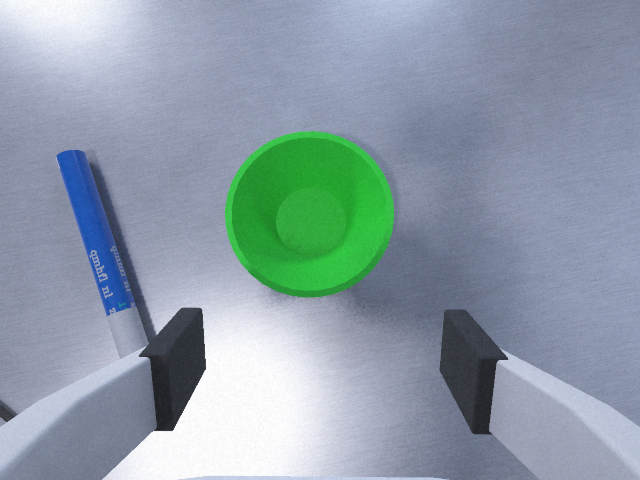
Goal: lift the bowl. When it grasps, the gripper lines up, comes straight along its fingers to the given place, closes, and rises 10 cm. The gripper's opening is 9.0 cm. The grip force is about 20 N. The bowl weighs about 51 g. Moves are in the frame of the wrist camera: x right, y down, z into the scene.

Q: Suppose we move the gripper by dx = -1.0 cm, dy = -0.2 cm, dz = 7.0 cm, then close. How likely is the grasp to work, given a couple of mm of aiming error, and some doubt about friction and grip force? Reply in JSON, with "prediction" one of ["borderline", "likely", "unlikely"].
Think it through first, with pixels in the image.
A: Open fingertips: (223, 304) and (385, 306)
Their height above the table: 1.7 cm
Way in: clear.
The fingers overlap it by 1.4 cm from their tips.
They only catch its edge, so the first finger pushes it aside.
Answer: {"prediction": "unlikely"}

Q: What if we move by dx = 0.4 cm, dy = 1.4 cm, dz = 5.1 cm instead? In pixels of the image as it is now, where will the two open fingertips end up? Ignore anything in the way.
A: (242, 341) and (418, 343)

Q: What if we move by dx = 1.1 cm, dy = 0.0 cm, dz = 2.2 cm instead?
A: (244, 326) and (451, 328)

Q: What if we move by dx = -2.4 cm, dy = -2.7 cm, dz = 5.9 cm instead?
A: (192, 260) and (362, 261)

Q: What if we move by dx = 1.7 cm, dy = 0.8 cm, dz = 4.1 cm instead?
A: (263, 335) and (449, 336)

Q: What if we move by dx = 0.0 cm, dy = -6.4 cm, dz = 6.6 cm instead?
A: (239, 191) and (404, 192)

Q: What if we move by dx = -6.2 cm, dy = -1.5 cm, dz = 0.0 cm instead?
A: (43, 299) and (278, 301)

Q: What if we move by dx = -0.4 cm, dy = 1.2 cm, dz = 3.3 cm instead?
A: (216, 347) and (411, 349)
